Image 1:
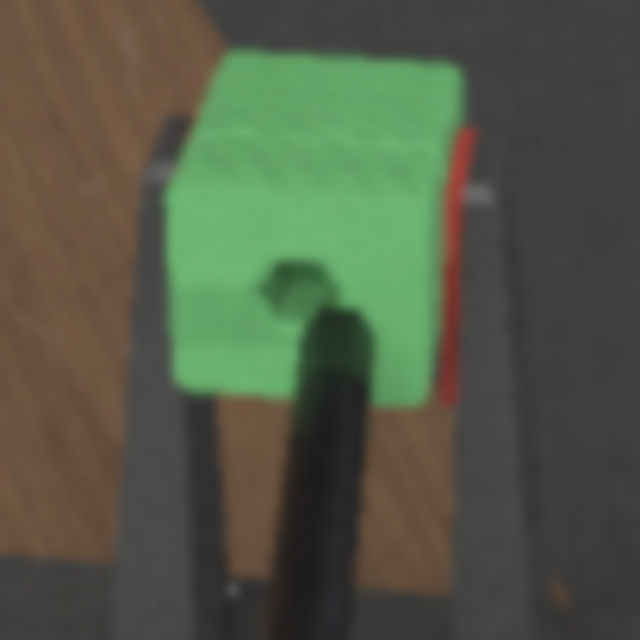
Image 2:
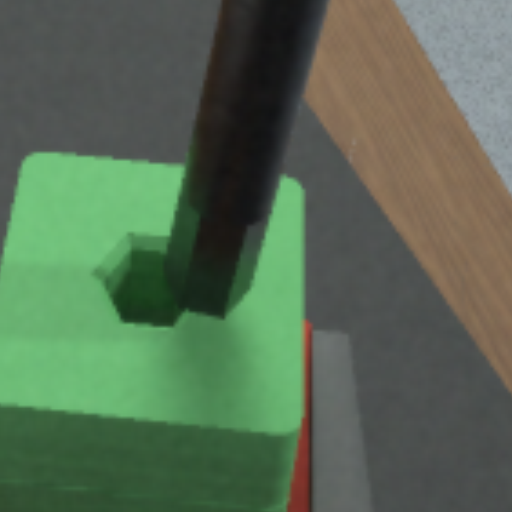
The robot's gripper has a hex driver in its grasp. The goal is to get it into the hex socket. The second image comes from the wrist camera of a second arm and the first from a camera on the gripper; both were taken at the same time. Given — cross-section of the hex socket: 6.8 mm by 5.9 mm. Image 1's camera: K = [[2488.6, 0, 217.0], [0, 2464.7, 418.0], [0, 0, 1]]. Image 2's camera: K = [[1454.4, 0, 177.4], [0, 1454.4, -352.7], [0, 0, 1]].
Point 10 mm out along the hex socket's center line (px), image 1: (277, 364)

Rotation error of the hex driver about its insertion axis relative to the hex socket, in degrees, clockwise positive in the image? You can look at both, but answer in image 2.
+4
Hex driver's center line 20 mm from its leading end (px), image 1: (323, 476)
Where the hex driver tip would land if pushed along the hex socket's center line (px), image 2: (203, 304)
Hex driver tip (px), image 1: (339, 330)
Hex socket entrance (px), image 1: (298, 297)
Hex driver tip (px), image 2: (205, 282)
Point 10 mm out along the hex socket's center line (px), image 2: (158, 184)
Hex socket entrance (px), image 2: (151, 280)
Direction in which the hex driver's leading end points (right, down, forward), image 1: [0.10, -0.57, 0.81]
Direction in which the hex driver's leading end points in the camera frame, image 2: [-0.14, 0.85, 0.51]
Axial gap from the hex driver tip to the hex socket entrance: 2.3 mm

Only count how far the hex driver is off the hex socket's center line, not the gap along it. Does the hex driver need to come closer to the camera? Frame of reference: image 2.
No.

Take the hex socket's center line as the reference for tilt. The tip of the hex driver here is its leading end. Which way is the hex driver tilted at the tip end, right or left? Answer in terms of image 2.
Left

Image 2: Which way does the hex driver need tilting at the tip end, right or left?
Right
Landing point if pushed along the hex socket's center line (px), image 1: (343, 315)

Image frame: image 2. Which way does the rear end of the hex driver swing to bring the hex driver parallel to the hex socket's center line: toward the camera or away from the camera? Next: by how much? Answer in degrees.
0°
